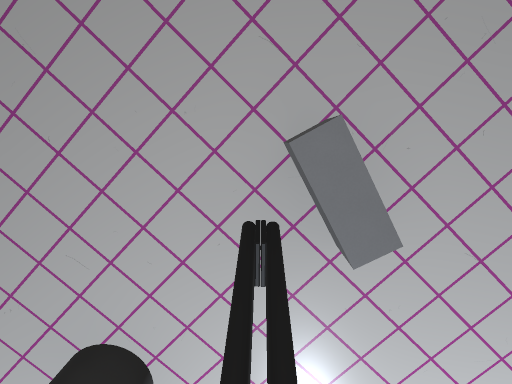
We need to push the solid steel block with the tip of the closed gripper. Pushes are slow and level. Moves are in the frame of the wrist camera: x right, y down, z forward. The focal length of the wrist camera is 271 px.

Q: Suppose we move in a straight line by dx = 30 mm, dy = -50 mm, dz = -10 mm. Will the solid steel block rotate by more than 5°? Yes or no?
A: Yes
